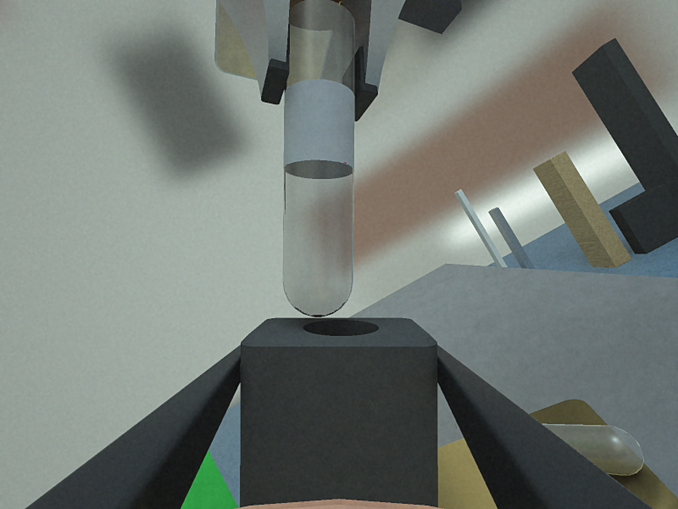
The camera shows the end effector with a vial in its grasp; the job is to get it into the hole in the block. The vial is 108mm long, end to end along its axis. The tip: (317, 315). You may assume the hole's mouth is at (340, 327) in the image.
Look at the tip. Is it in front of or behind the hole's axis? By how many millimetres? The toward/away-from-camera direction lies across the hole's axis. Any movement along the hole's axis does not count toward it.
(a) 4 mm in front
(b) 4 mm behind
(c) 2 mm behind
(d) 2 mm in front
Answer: b
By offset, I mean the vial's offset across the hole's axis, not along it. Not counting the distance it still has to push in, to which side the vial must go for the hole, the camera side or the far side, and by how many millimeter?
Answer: To the camera side, 4 mm.
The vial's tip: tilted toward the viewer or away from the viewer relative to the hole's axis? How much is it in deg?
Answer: 0 degrees
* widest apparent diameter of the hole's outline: 76 px
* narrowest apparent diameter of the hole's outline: 16 px
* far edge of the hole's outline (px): (339, 319)
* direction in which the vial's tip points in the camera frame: [-0.01, 1.00, -0.01]
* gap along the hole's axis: 3 mm
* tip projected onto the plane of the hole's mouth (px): (317, 324)
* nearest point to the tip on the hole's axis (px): (340, 317)
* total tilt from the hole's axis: 0 degrees
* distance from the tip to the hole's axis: 9 mm
